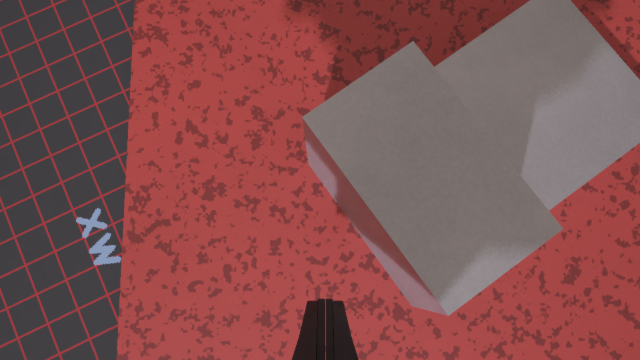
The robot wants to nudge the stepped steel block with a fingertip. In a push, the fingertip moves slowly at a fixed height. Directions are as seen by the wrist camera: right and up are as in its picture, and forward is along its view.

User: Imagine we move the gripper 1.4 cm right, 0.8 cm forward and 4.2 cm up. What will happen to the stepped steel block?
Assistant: It slides, and turns clockwise by about 20° (seen from above).
